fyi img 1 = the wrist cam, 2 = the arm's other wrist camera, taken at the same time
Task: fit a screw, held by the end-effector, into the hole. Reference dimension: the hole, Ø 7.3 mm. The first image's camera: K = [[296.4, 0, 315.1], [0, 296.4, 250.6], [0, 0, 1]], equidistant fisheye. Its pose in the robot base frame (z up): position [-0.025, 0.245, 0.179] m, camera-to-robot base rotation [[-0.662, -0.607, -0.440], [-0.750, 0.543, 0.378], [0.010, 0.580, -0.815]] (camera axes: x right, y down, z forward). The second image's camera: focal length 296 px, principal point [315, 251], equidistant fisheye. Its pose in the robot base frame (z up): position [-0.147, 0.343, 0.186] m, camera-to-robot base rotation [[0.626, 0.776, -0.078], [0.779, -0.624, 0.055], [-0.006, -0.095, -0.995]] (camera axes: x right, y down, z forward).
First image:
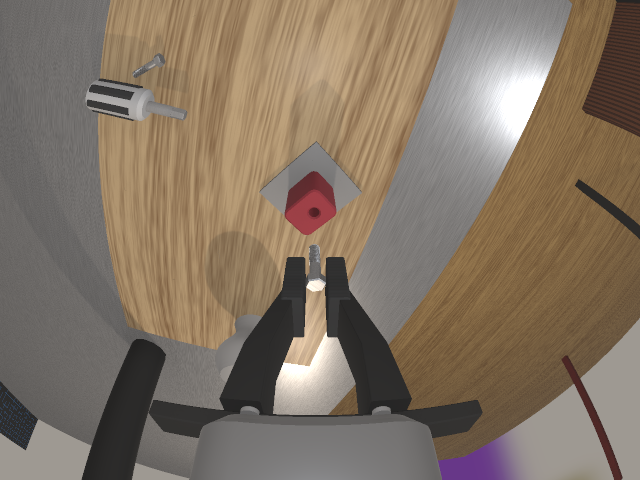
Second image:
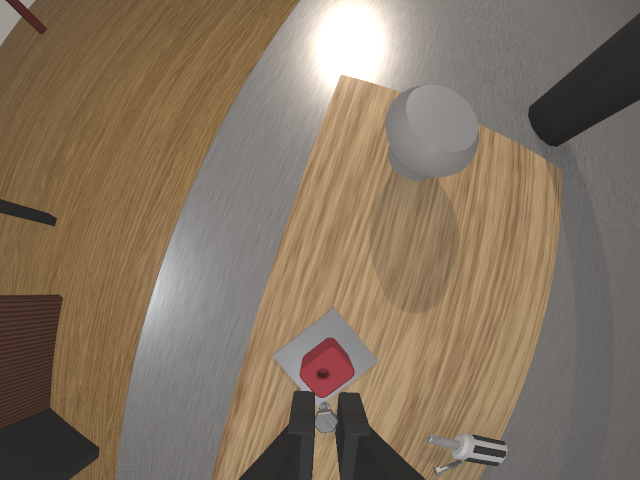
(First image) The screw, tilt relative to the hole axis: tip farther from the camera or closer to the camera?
Closer
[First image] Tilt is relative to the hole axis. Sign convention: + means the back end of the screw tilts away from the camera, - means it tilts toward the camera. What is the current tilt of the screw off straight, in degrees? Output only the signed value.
+9.3
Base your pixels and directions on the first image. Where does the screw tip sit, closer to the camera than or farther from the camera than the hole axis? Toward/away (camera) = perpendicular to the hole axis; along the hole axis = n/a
Closer
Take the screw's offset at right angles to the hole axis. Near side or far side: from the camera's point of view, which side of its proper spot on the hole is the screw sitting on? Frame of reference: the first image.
Near side
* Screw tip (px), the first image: [314, 247]
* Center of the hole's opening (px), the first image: [314, 213]
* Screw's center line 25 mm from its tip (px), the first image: [315, 283]
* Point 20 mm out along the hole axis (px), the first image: [314, 228]
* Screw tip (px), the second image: [324, 406]
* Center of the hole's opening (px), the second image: [323, 375]
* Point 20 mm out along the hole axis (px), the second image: [324, 385]
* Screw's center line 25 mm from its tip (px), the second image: [325, 422]
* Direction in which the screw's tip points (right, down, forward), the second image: [0.02, 0.26, 0.97]
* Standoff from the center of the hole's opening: 44.6 mm
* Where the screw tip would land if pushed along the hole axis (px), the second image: [323, 378]
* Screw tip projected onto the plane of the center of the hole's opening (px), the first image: [313, 209]
